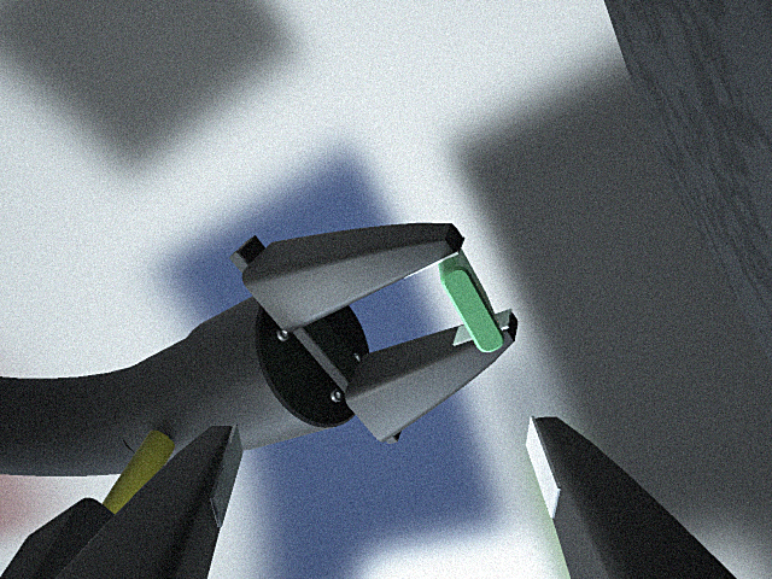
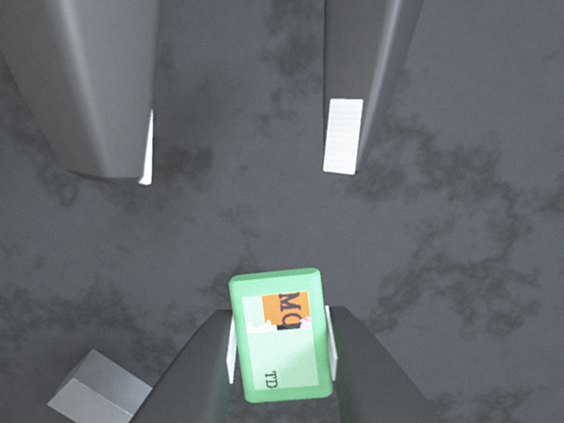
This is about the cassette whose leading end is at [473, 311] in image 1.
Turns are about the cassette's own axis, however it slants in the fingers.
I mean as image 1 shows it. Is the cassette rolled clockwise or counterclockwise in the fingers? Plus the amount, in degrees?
Clockwise, 4°
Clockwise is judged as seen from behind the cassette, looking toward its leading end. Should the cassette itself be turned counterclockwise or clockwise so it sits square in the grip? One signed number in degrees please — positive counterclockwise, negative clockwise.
-4
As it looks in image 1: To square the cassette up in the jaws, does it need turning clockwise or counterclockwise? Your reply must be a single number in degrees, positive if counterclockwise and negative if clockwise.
+4
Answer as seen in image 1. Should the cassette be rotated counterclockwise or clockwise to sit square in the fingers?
Counterclockwise
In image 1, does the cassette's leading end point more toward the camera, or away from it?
Toward
